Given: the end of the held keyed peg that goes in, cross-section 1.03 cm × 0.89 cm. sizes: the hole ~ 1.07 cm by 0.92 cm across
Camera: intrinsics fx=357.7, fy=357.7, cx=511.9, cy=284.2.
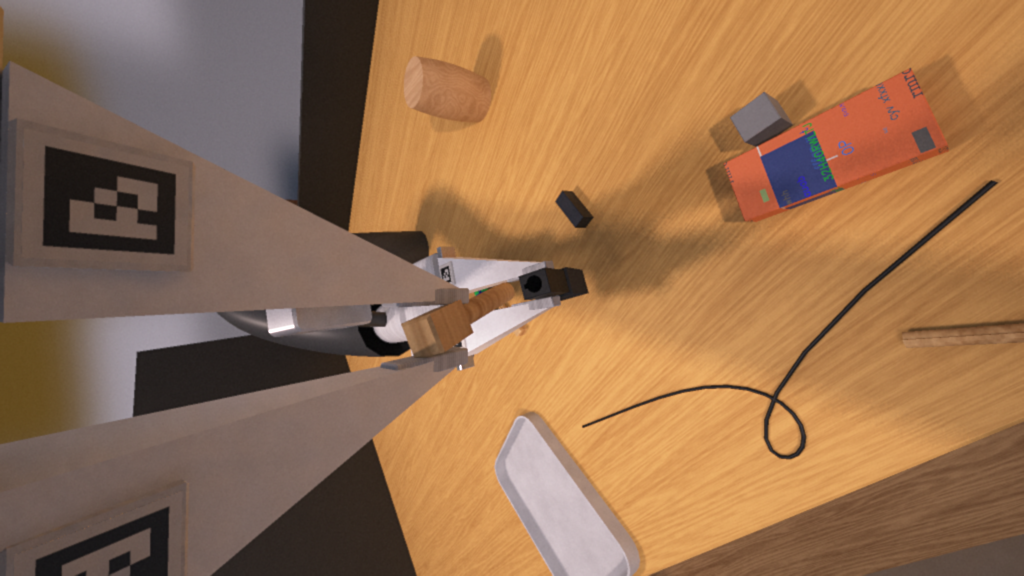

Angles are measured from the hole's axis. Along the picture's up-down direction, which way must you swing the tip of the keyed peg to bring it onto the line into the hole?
Downward

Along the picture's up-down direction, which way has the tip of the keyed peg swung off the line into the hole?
Upward

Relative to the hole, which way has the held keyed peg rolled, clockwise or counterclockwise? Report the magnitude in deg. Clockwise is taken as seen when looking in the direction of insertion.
1° counterclockwise

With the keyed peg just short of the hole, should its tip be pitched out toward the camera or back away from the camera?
Out toward the camera

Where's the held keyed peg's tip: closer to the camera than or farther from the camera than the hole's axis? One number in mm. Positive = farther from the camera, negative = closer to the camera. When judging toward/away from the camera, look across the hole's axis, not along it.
3
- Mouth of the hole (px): (534, 283)
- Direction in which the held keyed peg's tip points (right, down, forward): [0.40, -0.21, 0.89]
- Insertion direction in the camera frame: [0.47, 0.01, 0.88]
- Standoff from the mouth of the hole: 25 mm
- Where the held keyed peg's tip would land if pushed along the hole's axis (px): (529, 291)
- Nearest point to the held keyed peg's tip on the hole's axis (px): (511, 283)
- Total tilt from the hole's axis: 14°
